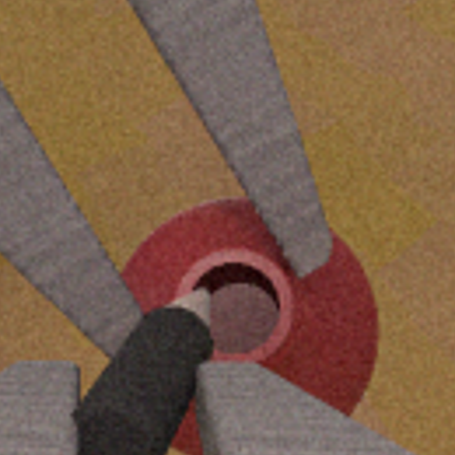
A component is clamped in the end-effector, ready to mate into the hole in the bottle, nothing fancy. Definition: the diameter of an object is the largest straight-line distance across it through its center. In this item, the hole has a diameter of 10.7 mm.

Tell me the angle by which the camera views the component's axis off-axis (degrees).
12.1 degrees
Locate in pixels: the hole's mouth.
[233, 308]
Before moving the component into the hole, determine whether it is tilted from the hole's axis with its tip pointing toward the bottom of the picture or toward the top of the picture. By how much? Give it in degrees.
up, 15.1 degrees
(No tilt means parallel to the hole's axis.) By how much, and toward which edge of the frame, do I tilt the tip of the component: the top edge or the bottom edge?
15.1° toward the bottom edge
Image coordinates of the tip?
[202, 294]
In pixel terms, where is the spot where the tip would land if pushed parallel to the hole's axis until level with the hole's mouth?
[202, 294]
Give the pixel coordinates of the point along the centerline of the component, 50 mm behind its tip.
[142, 396]
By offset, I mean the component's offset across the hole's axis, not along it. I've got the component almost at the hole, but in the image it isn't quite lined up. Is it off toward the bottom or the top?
top
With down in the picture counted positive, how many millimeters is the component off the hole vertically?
-1.6 mm
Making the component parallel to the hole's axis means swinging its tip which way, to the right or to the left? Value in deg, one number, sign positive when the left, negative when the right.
3.6
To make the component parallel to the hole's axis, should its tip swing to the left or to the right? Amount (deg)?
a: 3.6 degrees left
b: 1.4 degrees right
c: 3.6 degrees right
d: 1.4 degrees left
a
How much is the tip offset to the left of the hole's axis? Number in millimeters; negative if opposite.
3.6
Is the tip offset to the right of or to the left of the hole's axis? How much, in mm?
left, 3.6 mm
